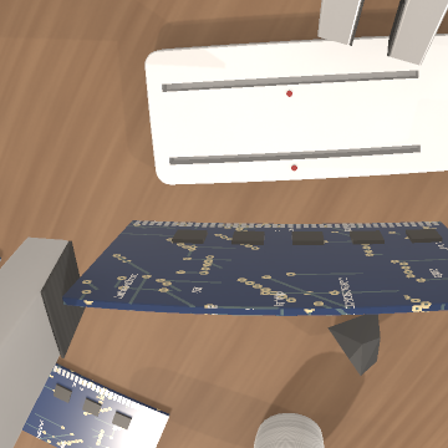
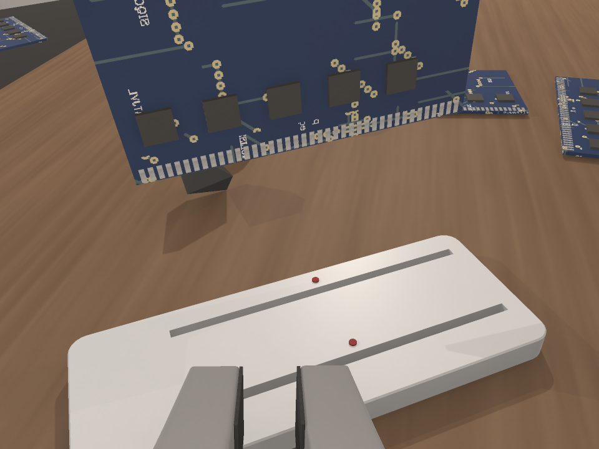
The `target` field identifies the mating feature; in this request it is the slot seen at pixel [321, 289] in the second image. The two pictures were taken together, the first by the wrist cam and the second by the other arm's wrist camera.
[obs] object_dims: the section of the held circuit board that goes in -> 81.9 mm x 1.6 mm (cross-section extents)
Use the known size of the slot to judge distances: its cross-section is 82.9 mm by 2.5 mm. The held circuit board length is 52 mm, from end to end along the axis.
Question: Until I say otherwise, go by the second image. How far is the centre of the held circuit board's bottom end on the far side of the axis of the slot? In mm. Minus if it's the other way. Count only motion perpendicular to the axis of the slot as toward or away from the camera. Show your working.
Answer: The second image: leading end at [307, 145], slot at [321, 289]
The first image: leading end at [286, 226], slot at [293, 155]
Let g be the gap along the axis, d the offset away from the second image's camera, and s the offset to the right in the second image
s ≈ -2.3 mm
In the second image it looks 34.7 mm out along the axis: 0.72 g + 0.69 d + 0.01 s = 34.7
In the first image it looks 18.5 mm out along the axis: 0.25 g + 0.96 d - 0.15 s = 18.5
Solving: g = 40.1 mm, d = 8.5 mm
Final answer: +8.5
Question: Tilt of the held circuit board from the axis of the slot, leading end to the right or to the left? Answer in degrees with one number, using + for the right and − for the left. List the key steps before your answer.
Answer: Leading end at [307, 145]
30 mm back along its center line: [299, 20]
If it were straight, that would be at [302, 16]
The difference has a component of 3.3 px to the left
At about 4.86 px/mm, that's 3.3 / 4.86 = 0.7 mm
Its tail end leans asin(0.7 / 30) = 1° that way, so its leading end points to the right
Final answer: +1
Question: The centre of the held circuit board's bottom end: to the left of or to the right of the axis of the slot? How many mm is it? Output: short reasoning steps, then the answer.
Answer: Leading end at [307, 145], slot at [321, 289]
Gap along the axis ≈ 40.0 mm
Pushed straight in, it lands at [312, 269]
Its miss has a component of 8.3 px to the left
Scale that way ≈ 3.56 px/mm
Offset = 8.3 / 3.56 = 2.3 mm
Final answer: Left, 2.3 mm
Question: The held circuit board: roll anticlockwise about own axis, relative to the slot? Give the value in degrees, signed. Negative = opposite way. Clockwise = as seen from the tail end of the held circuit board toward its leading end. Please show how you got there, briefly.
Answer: Across its leading end, its midline runs from [144, 182] to [453, 112]
Matched to the slot, that would run from [146, 188] to [448, 107]
So it's rolled about 4° clockwise
Final answer: -4
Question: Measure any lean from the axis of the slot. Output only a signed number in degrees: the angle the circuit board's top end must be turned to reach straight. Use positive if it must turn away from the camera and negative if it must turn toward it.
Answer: 5
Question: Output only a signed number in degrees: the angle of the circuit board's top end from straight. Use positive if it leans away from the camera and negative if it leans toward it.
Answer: -5
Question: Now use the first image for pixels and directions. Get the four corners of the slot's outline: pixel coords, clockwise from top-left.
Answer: [171, 157], [417, 144], [417, 152], [172, 164]
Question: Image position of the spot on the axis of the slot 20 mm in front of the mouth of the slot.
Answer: [290, 173]
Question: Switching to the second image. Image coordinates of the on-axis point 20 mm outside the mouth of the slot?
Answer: [319, 231]
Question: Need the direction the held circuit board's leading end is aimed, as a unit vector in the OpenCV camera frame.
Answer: [0.07, 0.74, 0.67]
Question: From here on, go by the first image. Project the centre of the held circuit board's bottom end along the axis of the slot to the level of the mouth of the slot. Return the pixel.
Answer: [292, 181]
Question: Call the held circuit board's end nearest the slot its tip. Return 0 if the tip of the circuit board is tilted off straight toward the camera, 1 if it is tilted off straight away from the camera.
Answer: 1
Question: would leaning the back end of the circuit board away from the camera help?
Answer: yes
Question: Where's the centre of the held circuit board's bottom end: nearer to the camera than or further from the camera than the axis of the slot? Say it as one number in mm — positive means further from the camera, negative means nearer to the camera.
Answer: +8.6
